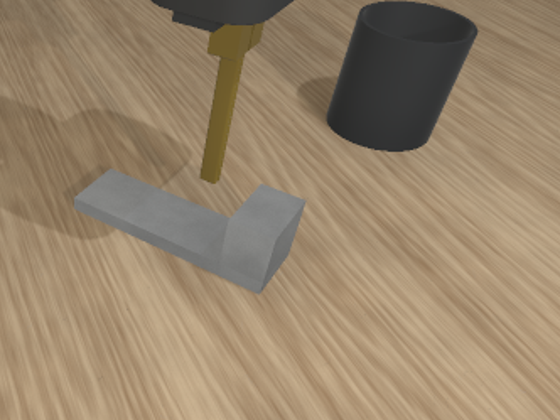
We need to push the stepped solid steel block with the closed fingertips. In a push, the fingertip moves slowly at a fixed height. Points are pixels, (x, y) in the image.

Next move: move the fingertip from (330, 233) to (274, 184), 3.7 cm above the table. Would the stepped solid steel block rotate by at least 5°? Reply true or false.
true
